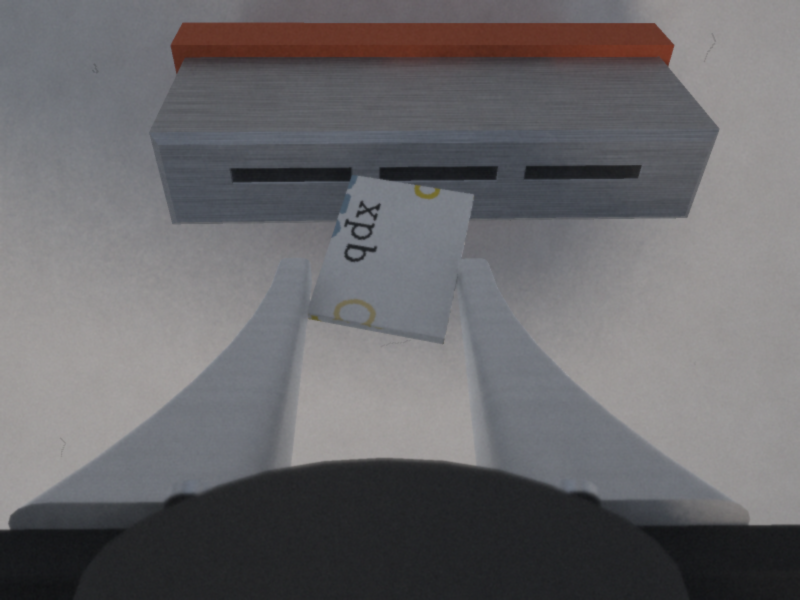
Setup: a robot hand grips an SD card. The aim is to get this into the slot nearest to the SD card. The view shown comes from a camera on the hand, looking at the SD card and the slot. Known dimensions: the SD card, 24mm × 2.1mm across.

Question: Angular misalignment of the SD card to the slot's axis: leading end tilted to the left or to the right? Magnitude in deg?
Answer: 17° right
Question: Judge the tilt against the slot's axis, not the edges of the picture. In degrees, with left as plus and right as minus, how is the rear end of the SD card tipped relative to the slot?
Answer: +17°
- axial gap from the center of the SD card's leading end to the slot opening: 13.4 mm
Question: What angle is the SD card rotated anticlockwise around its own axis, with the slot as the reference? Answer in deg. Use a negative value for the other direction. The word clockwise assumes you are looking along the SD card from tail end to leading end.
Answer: 0
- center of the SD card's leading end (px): (412, 187)
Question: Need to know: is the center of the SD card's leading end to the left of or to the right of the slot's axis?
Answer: left
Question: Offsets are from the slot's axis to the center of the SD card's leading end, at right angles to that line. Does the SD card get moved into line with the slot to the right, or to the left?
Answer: right
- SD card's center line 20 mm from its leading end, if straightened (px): (419, 250)
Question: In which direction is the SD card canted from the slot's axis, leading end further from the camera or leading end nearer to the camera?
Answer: nearer
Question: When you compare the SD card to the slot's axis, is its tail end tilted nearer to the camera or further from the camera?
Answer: further
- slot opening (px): (438, 174)
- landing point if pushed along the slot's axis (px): (408, 152)
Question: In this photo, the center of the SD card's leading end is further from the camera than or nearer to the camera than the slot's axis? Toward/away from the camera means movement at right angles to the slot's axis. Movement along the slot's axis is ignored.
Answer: nearer
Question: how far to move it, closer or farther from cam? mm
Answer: farther, 6.3 mm
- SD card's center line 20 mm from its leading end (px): (390, 271)
